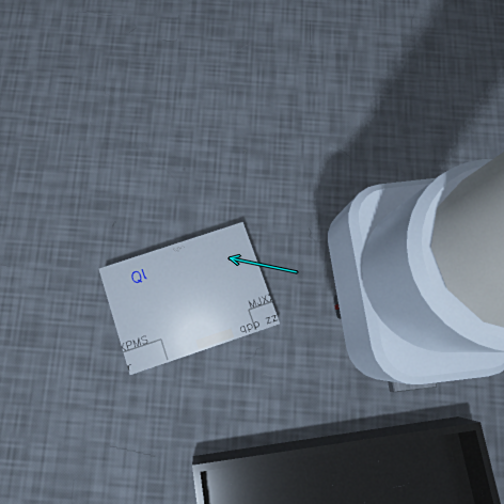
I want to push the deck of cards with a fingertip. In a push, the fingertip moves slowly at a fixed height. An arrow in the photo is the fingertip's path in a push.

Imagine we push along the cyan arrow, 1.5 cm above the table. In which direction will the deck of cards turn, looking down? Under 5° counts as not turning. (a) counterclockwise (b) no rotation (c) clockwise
a
